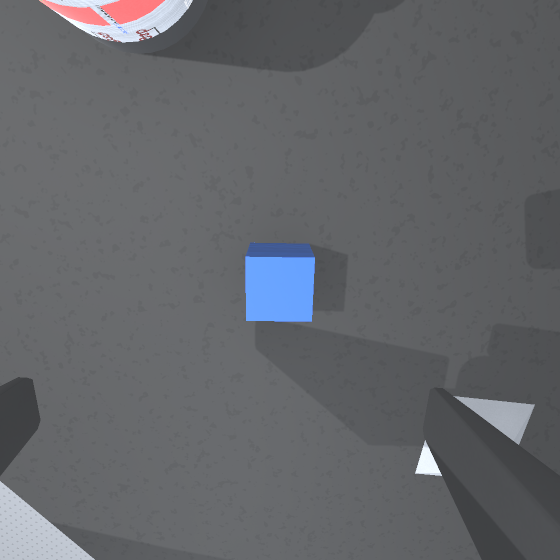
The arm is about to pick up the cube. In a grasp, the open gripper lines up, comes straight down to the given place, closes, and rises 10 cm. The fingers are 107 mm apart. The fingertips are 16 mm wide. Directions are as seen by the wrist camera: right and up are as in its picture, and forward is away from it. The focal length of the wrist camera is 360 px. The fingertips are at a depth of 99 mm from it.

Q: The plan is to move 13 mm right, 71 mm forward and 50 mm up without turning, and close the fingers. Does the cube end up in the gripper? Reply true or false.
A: true

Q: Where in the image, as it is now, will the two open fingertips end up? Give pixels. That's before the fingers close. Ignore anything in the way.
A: [166, 242] and [392, 250]

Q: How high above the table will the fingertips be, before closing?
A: 9 mm
